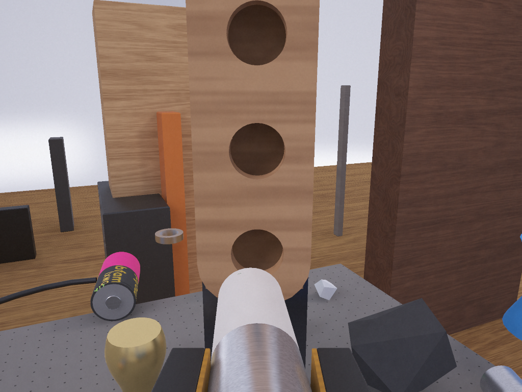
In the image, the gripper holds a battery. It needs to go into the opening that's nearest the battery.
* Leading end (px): (250, 298)
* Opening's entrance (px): (257, 254)
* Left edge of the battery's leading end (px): (218, 297)
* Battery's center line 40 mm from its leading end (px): (256, 367)
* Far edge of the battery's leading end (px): (249, 328)
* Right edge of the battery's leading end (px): (282, 298)
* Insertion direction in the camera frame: [0.00, -0.25, 0.97]
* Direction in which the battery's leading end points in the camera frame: [-0.06, -0.14, 0.99]
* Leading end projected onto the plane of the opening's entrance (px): (252, 257)
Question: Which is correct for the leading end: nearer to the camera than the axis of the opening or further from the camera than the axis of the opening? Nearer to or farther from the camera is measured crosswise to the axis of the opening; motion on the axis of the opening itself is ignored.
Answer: Further
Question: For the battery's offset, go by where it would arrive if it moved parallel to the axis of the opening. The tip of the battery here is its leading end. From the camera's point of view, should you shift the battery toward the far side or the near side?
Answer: The near side
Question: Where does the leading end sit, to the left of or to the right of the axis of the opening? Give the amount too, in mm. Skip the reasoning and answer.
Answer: Left, 2.0 mm
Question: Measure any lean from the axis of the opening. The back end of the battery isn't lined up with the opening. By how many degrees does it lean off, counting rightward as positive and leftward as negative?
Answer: +3°
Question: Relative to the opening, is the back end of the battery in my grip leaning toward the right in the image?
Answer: Yes
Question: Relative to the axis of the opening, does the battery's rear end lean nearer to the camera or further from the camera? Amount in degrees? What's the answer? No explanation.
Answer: Nearer, 7 deg
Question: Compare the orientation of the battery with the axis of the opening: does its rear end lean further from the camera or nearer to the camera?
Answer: Nearer
